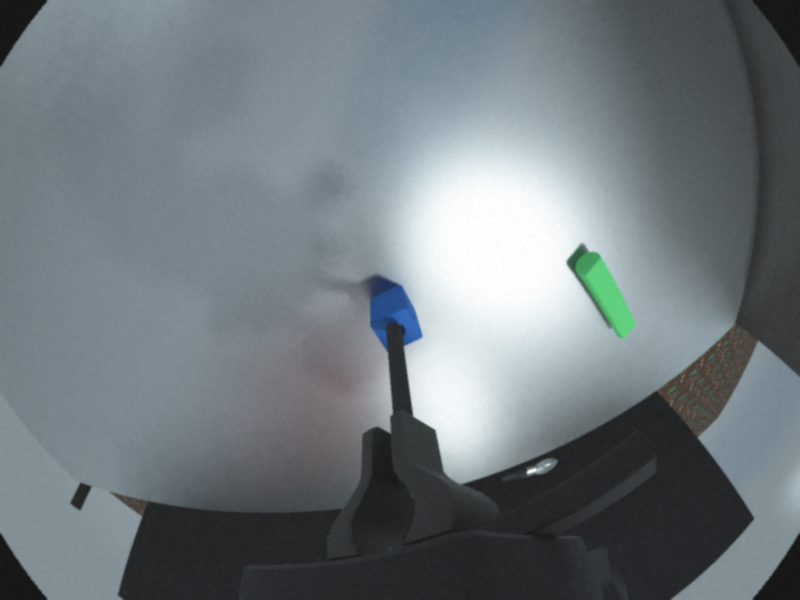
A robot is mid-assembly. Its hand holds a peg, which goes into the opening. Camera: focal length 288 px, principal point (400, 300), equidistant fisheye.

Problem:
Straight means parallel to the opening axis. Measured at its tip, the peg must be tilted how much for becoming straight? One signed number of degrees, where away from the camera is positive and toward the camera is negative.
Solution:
+9°

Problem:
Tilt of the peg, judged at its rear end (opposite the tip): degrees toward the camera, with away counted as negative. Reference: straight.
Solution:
-9°

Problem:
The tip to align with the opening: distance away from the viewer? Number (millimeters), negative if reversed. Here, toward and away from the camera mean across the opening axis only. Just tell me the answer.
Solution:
3.5

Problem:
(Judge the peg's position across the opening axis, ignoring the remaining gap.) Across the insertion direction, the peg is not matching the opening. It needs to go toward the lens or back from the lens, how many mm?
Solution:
Back from the lens, 3.5 mm.

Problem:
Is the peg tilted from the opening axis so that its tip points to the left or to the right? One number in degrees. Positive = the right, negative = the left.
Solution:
1

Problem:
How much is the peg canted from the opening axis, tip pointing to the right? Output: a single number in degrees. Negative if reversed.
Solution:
1

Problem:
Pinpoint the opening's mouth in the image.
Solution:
(397, 331)

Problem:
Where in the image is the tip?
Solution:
(393, 328)

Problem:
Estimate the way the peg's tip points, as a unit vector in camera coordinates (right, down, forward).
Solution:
[-0.09, -0.58, 0.81]

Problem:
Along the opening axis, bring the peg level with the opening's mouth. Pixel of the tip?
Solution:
(393, 325)

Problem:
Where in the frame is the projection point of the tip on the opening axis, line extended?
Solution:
(397, 334)

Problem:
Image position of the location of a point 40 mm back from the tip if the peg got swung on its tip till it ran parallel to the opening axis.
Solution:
(402, 391)
